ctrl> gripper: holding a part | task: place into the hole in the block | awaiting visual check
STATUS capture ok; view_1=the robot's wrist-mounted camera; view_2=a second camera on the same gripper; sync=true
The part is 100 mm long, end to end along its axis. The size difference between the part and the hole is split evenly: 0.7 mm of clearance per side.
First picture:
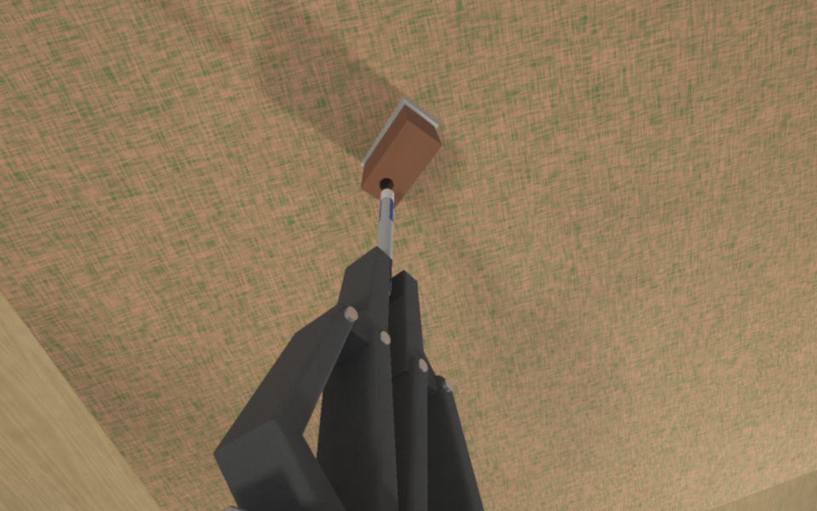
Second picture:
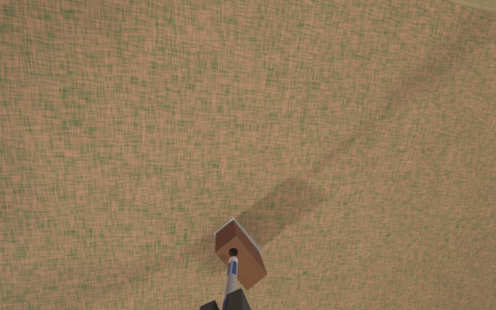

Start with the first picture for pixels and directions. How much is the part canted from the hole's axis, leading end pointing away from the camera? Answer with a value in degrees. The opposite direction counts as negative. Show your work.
Leading end at [387, 193]
50 mm back along its center line: [384, 244]
If it were straight, that would be at [387, 233]
The difference has a component of 11.0 px farther from the camera
At about 1.81 px/mm, that's 11.0 / 1.81 = 6.1 mm
Its tail end leans asin(6.1 / 50) = 7° that way, so its leading end points closer to the camera
=> -7
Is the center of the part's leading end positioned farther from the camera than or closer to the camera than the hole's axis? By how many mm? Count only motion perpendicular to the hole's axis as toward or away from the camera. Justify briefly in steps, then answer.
The first picture: leading end at [387, 193], hole at [386, 185]
The second picture: leading end at [233, 260], hole at [233, 252]
Let g be the gap along the axis, d the offset away from the first picture's camera, and s the offset to the right in the first picture
s ≈ 0.7 mm
In the first picture it looks 5.0 mm out along the axis: 0.36 g + 0.93 d = 5.0
In the second picture it looks 6.2 mm out along the axis: 0.44 g - 0.39 d + 0.81 s = 6.2
Solving: g = 13.1 mm, d = 0.3 mm
=> Farther, 0.3 mm
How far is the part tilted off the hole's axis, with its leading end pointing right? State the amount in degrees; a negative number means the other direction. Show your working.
Leading end at [387, 193]
50 mm back along its center line: [384, 244]
If it were straight, that would be at [387, 233]
The difference has a component of 2.4 px left
At about 2.07 px/mm, that's 2.4 / 2.07 = 1.2 mm
Its tail end leans asin(1.2 / 50) = 1° that way, so its leading end points right
=> 1
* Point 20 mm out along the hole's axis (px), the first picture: [386, 197]
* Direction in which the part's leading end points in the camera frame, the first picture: [-0.02, -0.62, 0.79]
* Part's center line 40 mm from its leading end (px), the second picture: [231, 283]
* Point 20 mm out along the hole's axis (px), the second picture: [234, 263]
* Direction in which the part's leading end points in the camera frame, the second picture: [-0.01, -0.01, 1.00]
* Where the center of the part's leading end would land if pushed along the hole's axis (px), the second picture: [232, 253]
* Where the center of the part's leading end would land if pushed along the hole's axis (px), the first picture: [387, 185]
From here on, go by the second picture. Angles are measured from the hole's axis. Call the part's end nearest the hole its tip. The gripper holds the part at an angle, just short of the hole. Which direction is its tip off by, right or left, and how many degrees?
Right, 6 degrees
